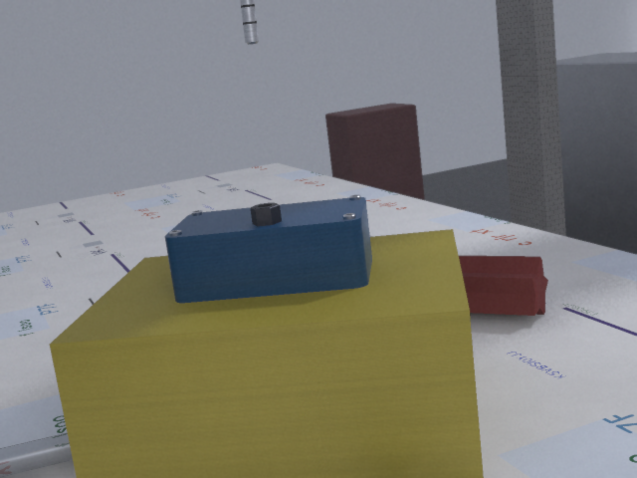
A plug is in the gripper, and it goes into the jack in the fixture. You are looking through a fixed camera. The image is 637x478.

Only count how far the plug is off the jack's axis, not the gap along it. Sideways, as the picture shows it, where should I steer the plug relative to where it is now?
Further left
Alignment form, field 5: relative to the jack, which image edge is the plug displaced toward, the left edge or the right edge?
Right edge
